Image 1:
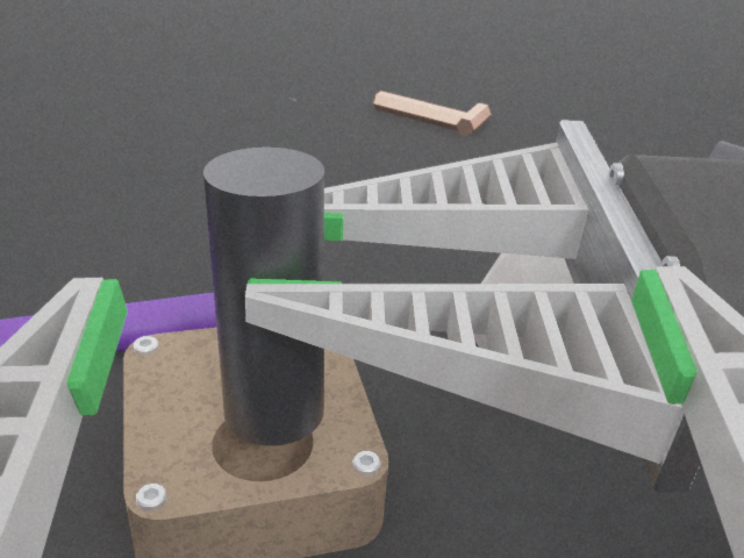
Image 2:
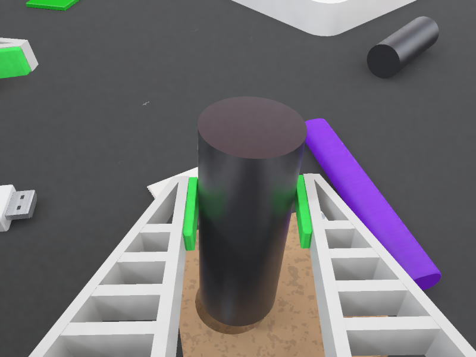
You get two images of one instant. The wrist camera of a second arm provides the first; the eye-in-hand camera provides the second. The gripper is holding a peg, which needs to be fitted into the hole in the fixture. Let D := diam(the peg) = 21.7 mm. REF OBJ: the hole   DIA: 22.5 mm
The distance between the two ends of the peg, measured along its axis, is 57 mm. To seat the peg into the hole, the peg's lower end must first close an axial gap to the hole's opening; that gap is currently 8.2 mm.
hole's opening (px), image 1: [263, 442]
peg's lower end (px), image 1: [274, 411]
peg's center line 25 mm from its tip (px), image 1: [270, 316]
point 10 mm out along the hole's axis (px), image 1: [261, 409]
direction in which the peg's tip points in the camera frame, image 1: [-0.03, 0.85, 0.52]
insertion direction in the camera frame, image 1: [-0.06, 0.82, 0.57]
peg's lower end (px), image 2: [237, 291]
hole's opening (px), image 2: [232, 299]
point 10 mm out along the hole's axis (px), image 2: [232, 280]
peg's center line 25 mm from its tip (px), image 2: [242, 233]
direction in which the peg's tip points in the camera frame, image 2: [-0.06, 0.75, 0.66]
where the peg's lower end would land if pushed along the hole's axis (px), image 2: [237, 306]
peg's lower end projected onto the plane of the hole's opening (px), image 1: [274, 437]
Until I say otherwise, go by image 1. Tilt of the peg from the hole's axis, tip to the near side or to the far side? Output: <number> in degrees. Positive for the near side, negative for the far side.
+3
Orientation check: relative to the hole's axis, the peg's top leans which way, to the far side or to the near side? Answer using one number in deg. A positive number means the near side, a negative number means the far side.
-3
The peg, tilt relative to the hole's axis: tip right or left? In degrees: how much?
1° right
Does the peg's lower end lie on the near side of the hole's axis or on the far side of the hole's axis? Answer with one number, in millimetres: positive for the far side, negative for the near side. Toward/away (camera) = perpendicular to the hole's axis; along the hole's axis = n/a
+1.3
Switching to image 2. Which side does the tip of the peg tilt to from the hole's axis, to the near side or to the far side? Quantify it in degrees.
1° to the near side
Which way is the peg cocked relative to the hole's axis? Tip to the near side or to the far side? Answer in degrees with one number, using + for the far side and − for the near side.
-1
